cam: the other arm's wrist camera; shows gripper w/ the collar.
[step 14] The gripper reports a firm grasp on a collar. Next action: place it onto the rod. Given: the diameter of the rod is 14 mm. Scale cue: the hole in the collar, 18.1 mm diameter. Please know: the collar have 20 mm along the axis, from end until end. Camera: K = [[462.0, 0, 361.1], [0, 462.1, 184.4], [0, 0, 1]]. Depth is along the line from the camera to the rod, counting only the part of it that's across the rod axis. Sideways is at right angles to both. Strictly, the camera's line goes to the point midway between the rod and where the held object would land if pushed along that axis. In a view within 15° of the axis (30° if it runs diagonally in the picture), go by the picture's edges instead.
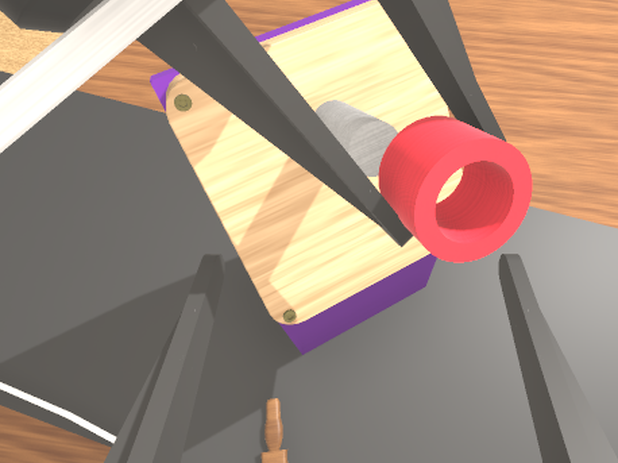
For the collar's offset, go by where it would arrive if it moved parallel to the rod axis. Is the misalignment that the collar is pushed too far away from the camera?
Yes
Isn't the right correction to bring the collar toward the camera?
Yes
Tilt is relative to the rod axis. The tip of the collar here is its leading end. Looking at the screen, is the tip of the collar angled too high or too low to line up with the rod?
Too high
